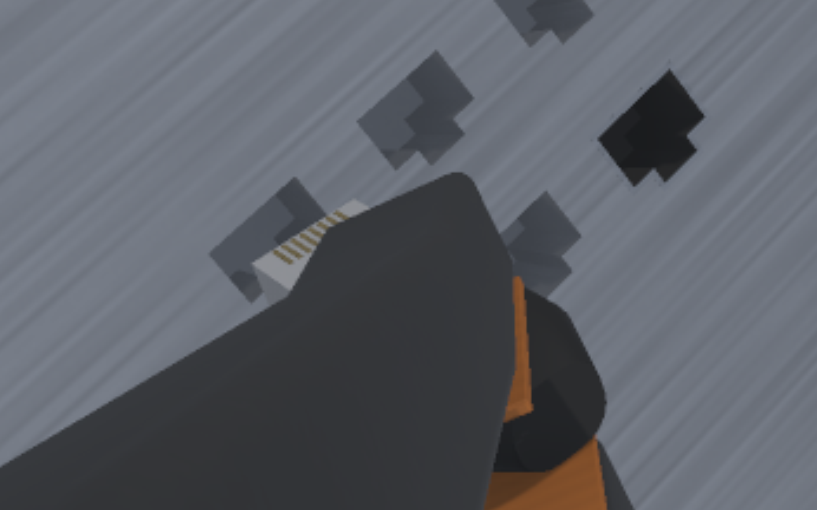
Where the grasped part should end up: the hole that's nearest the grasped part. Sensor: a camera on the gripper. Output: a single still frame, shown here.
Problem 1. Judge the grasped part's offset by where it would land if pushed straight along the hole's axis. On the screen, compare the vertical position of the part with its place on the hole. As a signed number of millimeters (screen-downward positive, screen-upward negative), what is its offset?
+0.8 mm
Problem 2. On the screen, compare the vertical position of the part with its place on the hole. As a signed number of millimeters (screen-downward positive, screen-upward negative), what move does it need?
-0.8 mm
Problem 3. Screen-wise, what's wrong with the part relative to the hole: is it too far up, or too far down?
It's too far down on the screen.
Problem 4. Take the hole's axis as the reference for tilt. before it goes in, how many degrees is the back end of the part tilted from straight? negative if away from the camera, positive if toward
-17°
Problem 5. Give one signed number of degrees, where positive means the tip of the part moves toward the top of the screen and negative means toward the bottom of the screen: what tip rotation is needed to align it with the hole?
-11
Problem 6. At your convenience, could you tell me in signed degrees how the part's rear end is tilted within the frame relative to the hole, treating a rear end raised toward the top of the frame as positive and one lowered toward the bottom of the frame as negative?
-11°
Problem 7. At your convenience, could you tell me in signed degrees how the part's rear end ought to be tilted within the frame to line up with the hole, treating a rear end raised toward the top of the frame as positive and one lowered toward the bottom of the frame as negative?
+11°
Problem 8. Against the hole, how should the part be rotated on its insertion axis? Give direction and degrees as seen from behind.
Anticlockwise 12°
